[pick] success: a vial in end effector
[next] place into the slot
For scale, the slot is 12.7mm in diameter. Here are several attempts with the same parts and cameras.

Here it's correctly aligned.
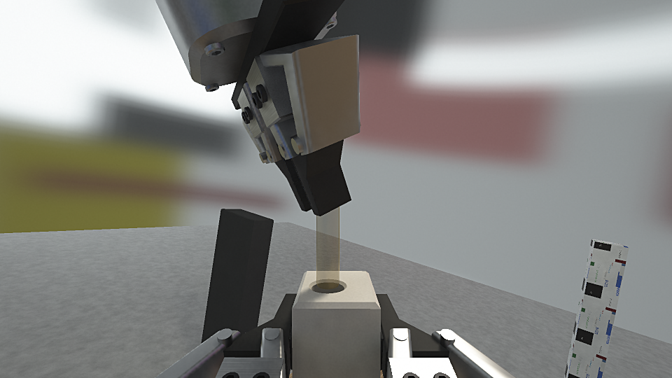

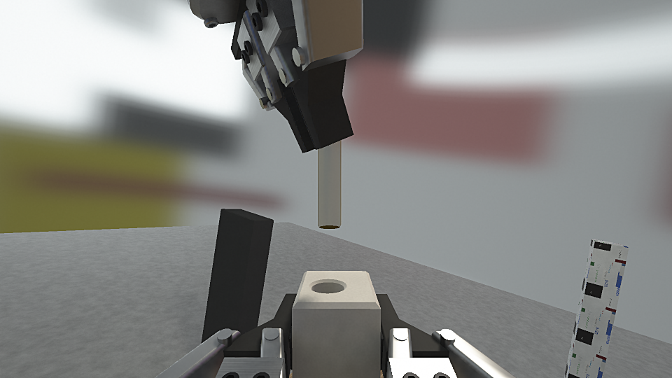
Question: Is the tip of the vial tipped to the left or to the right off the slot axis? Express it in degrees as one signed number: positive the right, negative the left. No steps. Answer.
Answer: 0
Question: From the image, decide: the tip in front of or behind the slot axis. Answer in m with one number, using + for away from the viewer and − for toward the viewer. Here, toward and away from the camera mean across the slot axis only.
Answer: -0.001
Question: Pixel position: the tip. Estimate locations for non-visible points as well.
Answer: (329, 227)

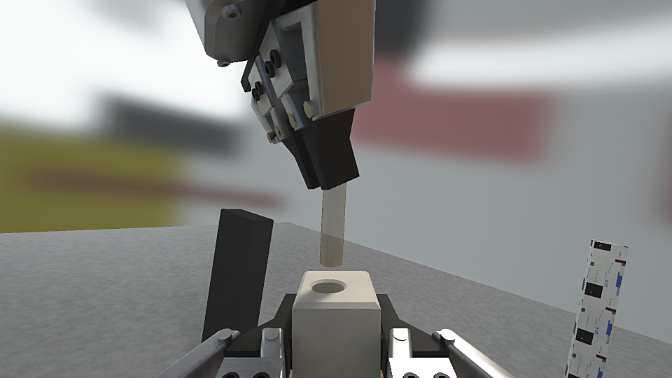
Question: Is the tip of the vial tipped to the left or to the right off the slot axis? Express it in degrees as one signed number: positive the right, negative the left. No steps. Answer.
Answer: -3
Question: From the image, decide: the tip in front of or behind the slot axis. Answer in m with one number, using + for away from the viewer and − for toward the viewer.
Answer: -0.001
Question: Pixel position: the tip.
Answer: (331, 264)

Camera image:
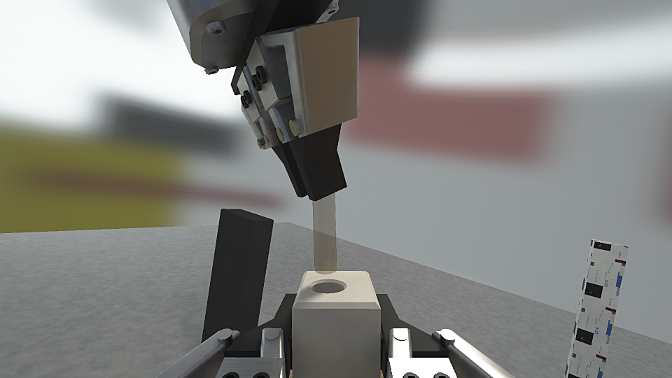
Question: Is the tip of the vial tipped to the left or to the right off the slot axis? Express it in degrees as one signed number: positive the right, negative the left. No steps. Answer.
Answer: 1
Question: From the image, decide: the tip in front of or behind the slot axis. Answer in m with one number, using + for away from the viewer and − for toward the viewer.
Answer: 0.002
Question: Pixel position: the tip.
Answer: (325, 270)

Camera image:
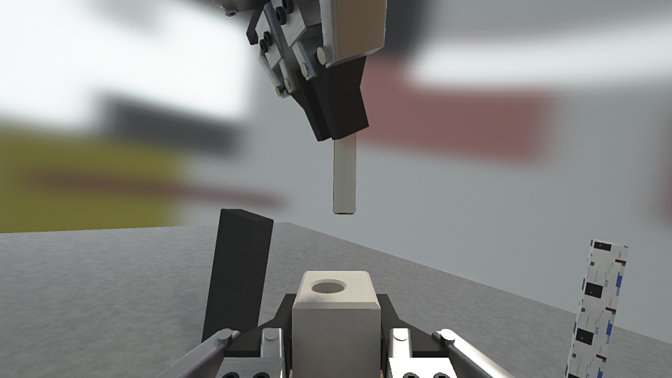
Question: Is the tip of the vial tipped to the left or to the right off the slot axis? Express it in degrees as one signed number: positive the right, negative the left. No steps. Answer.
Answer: -1
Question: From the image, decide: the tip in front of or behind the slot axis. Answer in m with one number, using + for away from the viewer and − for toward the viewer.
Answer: 0.003
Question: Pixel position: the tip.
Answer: (344, 213)

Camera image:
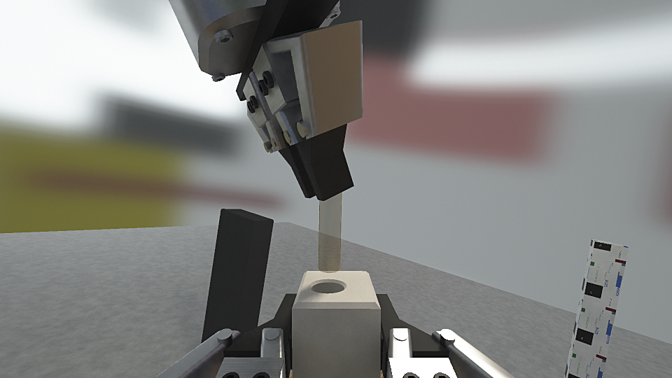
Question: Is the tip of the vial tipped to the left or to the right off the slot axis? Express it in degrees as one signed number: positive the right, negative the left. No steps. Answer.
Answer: -1
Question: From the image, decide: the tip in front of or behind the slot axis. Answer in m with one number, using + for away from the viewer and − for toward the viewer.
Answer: 0.004
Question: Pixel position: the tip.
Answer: (329, 269)

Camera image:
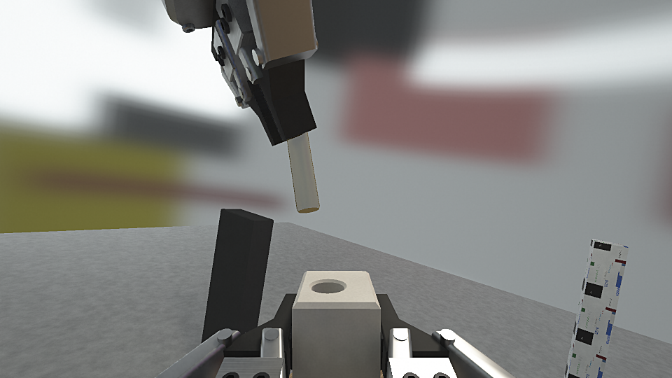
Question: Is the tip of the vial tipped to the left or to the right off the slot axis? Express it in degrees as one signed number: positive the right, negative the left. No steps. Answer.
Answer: 9
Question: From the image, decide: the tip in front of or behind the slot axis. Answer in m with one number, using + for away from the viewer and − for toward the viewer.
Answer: -0.001
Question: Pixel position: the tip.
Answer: (308, 210)

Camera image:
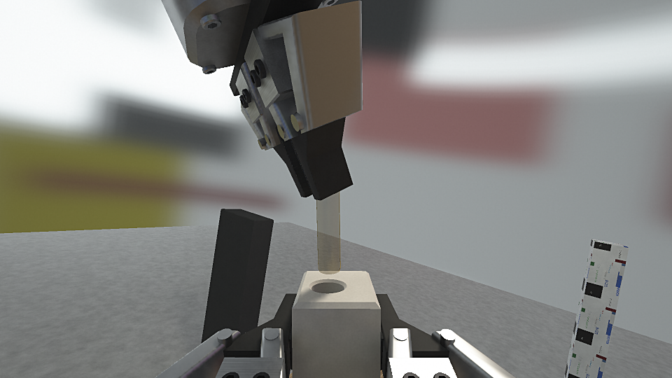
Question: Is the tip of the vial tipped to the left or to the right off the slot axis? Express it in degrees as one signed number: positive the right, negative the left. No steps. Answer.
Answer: 1
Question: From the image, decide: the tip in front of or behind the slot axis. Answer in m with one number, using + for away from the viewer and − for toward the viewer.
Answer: 0.000
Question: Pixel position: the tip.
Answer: (329, 270)
